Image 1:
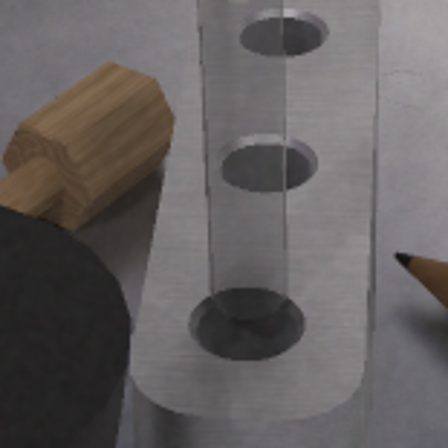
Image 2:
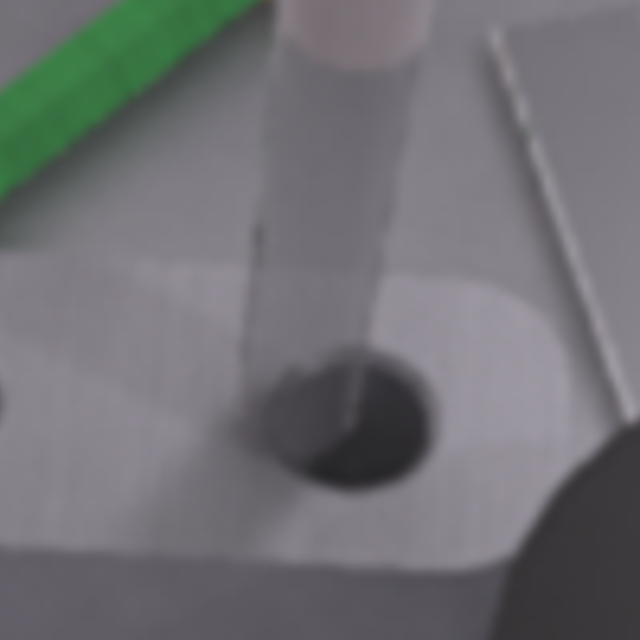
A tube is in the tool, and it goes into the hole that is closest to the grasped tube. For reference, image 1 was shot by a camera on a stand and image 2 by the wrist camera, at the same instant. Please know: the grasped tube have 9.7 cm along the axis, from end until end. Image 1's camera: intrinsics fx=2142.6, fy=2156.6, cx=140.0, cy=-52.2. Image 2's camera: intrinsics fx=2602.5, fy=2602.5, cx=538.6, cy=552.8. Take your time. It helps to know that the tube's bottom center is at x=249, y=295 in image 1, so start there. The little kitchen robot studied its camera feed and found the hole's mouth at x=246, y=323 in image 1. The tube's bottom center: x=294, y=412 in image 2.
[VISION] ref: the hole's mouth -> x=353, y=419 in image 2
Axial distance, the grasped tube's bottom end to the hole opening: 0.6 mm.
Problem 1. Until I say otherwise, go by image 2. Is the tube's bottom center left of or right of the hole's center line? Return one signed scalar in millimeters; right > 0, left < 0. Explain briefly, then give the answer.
Bottom at x=294, y=412, hole at x=353, y=419
Gap along the axis ≈ 0.6 mm
Pushed straight in, it lands at x=294, y=416
Its miss has a component of 58.9 px left
Scale that way ≈ 12.45 px/mm
Offset = 58.9 / 12.45 = 4.7 mm
Final answer: -4.7

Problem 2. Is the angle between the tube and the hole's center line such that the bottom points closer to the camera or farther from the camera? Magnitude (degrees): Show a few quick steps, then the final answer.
If it were straight, the tube would be seen about 33° from end-on
It's seen about 33° from end-on
Its tail end leans 33 - 33 = 0°
Final answer: 0°
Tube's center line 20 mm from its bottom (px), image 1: x=245, y=170
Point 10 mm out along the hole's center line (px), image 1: x=245, y=256
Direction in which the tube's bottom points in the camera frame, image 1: [0.05, 0.83, 0.56]
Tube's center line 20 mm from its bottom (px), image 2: x=315, y=267
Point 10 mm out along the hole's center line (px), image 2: x=352, y=349
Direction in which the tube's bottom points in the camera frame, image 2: [-0.16, 0.49, 0.86]
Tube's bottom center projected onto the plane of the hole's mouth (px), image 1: x=249, y=299

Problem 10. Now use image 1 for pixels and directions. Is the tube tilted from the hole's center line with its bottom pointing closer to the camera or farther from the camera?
Farther

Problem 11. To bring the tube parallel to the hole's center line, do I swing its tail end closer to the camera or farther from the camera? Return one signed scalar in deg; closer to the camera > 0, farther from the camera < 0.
-6
